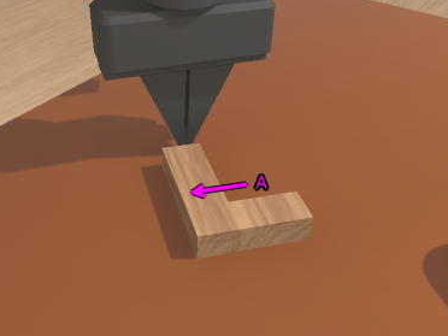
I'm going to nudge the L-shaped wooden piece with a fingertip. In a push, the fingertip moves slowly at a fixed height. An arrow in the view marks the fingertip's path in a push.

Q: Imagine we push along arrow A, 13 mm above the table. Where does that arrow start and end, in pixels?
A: From [245, 184] to [193, 192]

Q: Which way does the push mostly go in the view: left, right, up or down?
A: left

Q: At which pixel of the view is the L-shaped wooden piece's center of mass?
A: [220, 203]

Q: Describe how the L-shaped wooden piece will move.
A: It slides, and turns counterclockwise by about 15° (seen from above).
